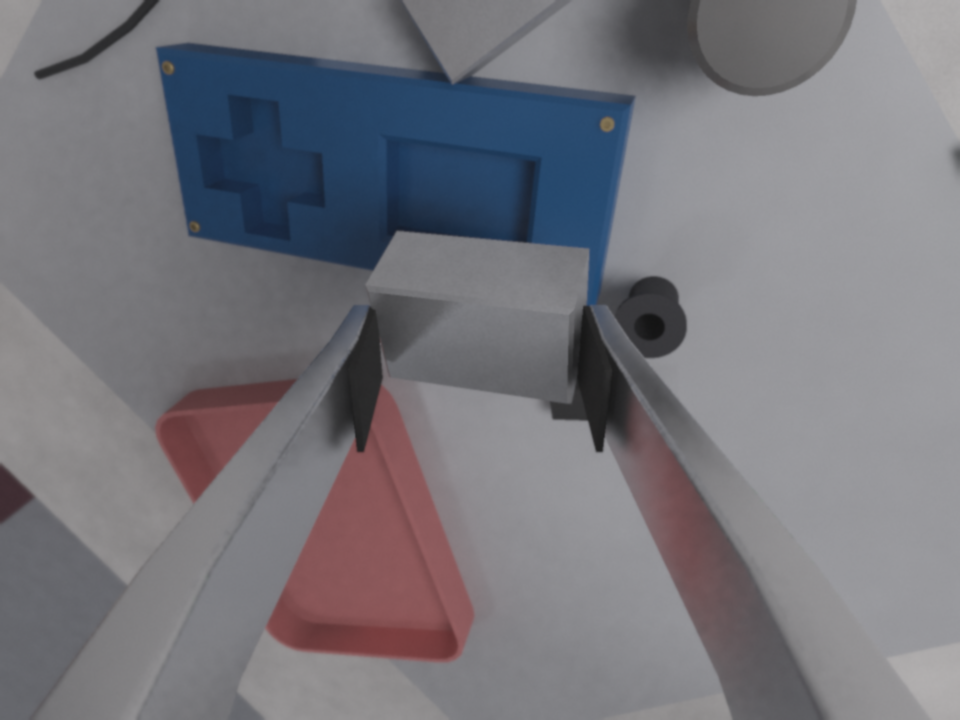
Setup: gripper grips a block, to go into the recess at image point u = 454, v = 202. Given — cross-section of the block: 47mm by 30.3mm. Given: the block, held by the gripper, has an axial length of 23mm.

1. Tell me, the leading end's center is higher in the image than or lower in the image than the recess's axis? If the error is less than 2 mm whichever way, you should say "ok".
Lower

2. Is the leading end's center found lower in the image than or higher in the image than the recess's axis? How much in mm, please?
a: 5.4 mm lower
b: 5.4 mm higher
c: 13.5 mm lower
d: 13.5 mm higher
a

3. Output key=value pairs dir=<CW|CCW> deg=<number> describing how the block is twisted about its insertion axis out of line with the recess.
dir=CCW deg=4

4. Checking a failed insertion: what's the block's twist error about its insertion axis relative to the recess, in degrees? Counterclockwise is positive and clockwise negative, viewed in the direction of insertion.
4°

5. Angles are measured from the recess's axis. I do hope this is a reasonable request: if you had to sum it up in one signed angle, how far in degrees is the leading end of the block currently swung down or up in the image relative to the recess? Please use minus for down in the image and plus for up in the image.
+16°

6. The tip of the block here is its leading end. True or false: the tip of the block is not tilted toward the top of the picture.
False

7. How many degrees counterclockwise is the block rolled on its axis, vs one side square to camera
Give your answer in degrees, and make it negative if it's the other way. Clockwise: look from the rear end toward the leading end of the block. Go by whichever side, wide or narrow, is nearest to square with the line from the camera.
+19
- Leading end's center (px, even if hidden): (494, 286)
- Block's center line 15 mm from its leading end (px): (479, 326)
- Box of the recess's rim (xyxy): [383, 141, 534, 261]
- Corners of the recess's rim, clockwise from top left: (383, 141), (534, 162), (523, 261), (384, 237)
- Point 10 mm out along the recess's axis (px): (444, 211)
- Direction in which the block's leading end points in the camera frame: [0.26, -0.71, 0.66]
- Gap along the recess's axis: 48.3 mm
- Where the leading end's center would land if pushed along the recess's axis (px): (534, 226)
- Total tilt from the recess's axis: 16°
